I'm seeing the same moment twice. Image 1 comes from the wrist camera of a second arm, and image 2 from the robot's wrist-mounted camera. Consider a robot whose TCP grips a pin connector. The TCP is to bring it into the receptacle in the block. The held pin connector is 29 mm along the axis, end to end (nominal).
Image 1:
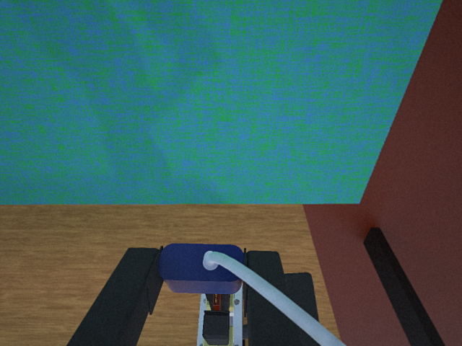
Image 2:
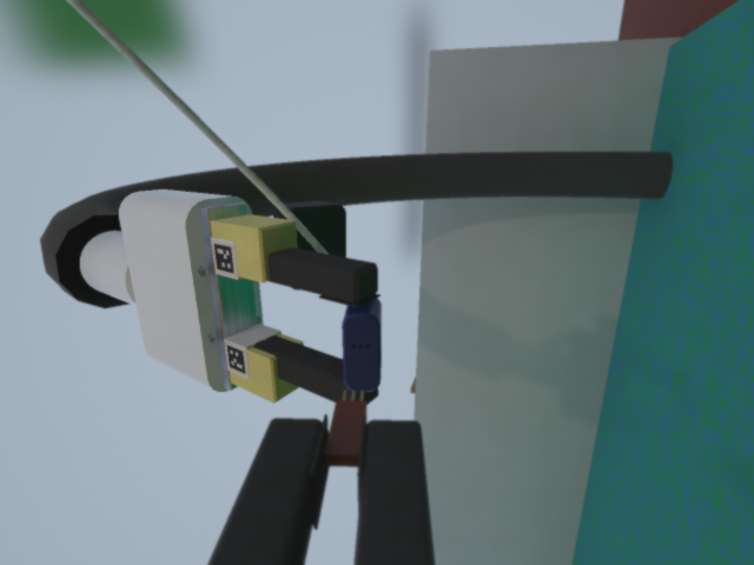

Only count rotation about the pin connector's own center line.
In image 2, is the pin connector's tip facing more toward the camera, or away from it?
Away
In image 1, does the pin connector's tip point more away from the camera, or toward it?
Toward
